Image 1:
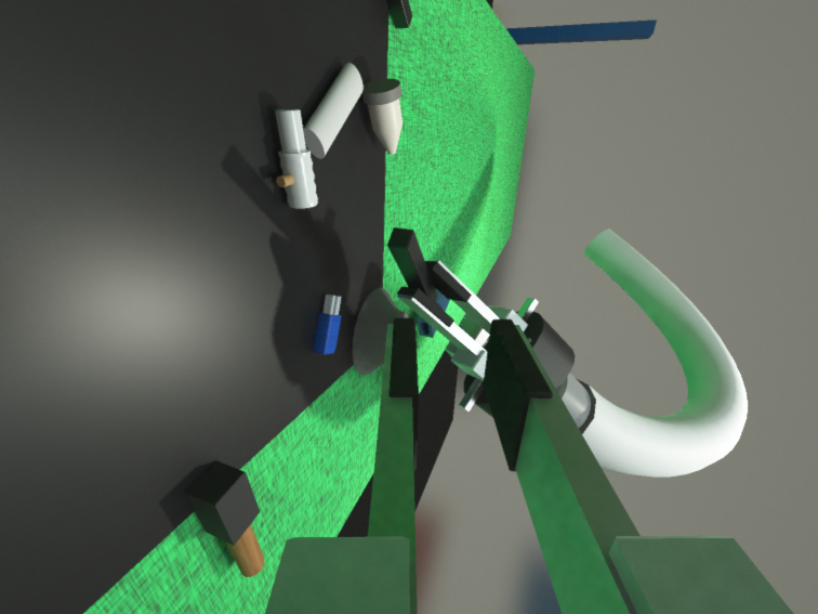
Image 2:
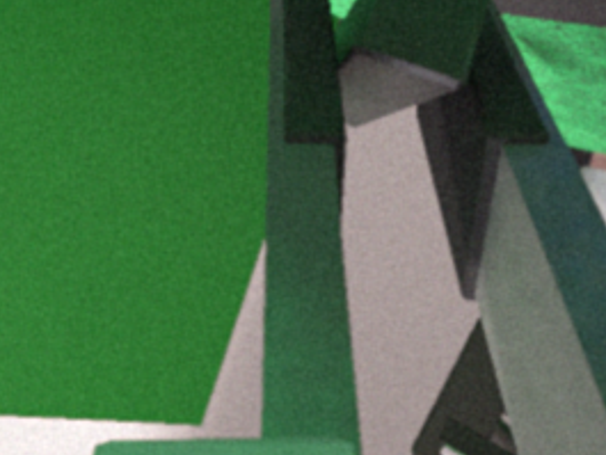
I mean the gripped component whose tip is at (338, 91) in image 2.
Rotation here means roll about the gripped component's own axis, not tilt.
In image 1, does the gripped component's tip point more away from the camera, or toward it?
toward

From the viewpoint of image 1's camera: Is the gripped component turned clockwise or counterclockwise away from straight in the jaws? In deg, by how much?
19° counterclockwise
